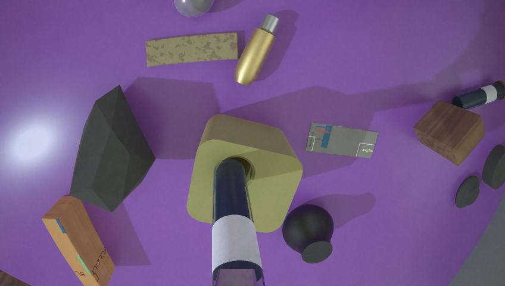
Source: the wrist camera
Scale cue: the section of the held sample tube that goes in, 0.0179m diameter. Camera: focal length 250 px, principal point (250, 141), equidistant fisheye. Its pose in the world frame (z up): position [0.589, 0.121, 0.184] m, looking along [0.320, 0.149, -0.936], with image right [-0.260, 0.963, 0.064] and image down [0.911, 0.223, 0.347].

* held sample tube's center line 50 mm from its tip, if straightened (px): (227, 229)
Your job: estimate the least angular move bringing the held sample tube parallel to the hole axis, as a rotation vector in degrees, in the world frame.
[4, -5, 0]
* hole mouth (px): (236, 173)
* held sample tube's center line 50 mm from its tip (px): (234, 237)
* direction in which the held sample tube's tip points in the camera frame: [-0.11, -0.43, 0.89]
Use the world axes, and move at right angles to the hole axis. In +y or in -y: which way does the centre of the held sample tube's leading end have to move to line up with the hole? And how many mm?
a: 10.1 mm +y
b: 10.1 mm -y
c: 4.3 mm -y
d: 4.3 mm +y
d
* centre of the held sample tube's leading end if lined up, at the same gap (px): (236, 173)
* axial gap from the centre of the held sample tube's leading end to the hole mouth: 1.0 mm
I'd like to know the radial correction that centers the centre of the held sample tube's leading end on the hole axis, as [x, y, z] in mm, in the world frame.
[0.3, 4.3, 0.0]
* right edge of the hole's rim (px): (252, 173)
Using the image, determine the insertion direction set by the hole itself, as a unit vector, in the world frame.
[0.00, 0.00, -1.00]
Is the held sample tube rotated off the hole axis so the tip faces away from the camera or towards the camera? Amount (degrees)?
towards, 5°
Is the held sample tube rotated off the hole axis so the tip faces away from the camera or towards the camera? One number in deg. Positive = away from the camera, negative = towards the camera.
-5
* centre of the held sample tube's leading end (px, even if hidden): (229, 171)
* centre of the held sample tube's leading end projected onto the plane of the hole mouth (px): (229, 171)
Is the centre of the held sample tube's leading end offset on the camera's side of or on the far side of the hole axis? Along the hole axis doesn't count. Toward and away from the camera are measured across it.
camera's side
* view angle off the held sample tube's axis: 33°
